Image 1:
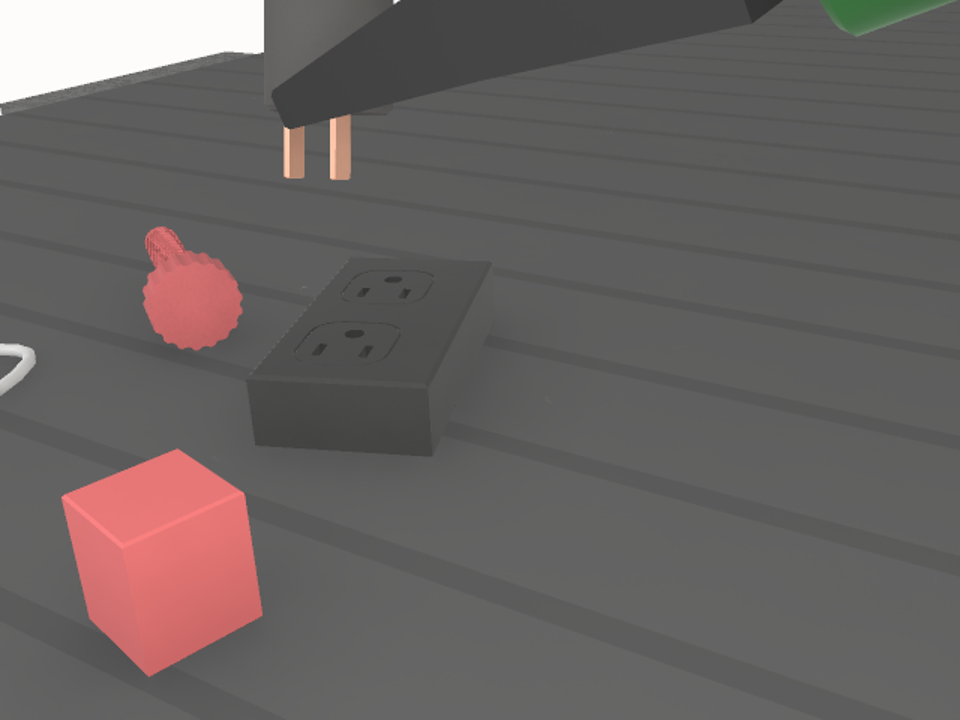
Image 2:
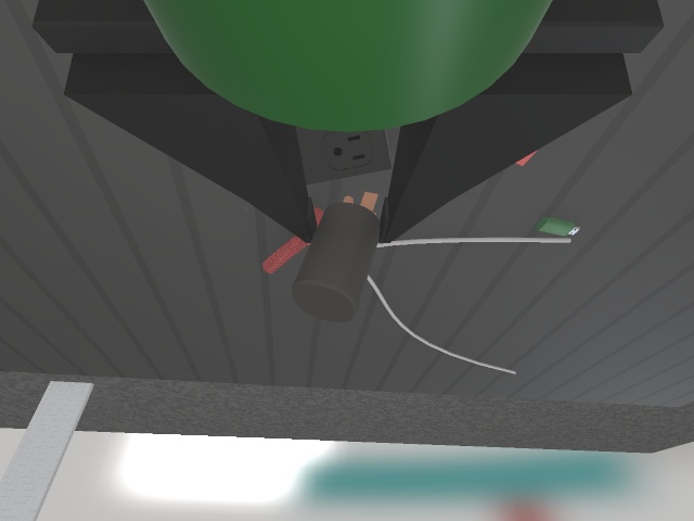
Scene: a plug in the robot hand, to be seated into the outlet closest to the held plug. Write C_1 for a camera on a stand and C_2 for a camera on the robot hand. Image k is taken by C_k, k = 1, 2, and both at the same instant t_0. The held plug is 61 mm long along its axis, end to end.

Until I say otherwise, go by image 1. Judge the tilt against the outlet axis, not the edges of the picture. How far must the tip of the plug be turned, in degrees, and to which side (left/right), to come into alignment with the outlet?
6 degrees, right
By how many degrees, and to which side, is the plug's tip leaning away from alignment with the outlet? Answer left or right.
6 degrees, left
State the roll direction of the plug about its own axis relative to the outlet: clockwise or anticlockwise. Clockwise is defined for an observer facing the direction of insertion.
Clockwise
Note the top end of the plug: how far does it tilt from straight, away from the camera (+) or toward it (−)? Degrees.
14°
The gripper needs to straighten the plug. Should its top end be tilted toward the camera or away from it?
toward
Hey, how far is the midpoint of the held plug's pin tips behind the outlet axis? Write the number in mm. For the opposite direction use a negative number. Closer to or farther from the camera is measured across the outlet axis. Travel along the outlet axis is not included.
-7.4
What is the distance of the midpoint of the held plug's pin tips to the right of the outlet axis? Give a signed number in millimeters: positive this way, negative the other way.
-1.0
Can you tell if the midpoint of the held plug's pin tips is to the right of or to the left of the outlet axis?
Left
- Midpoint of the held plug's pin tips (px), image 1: (328, 179)
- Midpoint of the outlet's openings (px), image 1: (348, 342)
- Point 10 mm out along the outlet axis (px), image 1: (344, 308)
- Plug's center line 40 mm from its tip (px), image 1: (329, 8)
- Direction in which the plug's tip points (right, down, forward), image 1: [-0.03, 0.98, 0.18]
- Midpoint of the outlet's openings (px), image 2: (347, 149)
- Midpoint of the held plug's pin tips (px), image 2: (360, 201)
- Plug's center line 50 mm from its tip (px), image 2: (331, 283)
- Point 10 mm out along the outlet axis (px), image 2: (347, 160)
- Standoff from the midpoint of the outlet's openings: 47.0 mm
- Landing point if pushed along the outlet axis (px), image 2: (359, 144)
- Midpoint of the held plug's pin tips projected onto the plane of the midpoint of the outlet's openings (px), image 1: (345, 354)
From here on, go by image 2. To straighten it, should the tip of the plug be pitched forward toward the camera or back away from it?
The tip should be pitched back away from the camera.
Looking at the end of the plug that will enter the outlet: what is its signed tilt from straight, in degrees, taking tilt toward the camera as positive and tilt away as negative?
2°
